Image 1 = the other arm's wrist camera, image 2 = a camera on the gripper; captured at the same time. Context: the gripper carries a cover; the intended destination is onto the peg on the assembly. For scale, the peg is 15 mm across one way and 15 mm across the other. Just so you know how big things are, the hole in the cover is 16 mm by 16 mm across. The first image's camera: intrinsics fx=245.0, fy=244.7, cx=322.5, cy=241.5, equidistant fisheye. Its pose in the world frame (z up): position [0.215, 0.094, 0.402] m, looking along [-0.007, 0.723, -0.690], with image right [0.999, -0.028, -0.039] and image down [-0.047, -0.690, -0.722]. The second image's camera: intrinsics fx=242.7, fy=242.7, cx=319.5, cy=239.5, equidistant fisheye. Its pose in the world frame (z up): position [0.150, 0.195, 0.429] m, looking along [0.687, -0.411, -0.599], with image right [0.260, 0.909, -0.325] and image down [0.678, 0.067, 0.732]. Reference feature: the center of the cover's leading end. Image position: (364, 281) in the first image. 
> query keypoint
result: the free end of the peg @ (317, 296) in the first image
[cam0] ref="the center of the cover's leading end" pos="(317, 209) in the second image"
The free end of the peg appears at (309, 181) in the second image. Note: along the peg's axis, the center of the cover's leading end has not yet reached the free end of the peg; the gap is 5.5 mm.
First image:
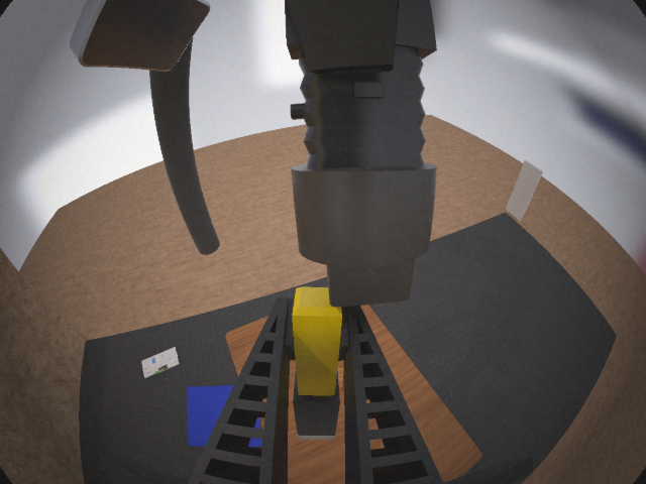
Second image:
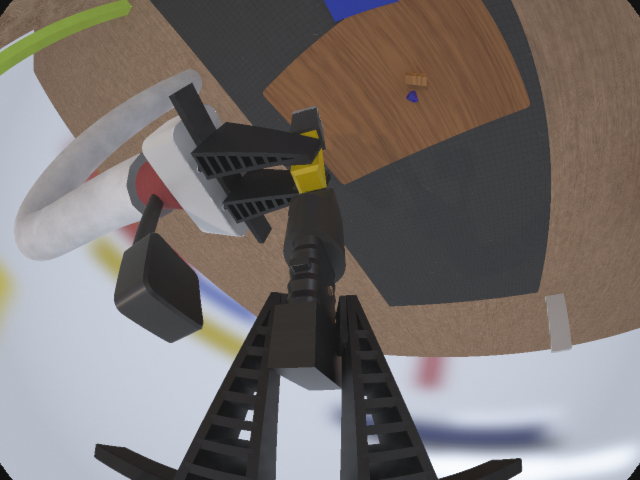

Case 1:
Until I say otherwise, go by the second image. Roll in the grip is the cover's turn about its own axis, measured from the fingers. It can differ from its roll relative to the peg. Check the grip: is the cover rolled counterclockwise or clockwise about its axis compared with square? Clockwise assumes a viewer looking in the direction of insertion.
Counterclockwise
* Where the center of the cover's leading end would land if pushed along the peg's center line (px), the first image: (362, 296)
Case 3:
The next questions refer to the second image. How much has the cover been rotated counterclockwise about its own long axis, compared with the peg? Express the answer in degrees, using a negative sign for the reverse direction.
1
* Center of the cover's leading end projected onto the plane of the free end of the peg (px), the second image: (317, 202)
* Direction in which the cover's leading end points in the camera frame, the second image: [0.02, -0.71, 0.71]
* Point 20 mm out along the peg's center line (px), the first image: (318, 237)
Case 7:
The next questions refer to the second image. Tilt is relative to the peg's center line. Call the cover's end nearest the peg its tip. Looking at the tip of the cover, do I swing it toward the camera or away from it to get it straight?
Toward
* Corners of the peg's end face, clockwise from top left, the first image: (301, 286), (333, 287), (335, 306), (298, 306)
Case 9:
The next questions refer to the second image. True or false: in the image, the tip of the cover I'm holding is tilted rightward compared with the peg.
True
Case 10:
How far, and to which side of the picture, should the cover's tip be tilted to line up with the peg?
4° to the left
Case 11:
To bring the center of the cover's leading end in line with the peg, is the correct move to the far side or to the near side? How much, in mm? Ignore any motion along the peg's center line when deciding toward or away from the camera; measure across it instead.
14.2 mm to the near side
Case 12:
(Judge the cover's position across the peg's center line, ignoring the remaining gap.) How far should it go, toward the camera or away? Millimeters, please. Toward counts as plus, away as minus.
+14.2 mm
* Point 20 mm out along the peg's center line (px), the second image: (309, 207)
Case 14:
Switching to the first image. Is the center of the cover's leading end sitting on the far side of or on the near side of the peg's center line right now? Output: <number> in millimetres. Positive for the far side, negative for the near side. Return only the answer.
1.8
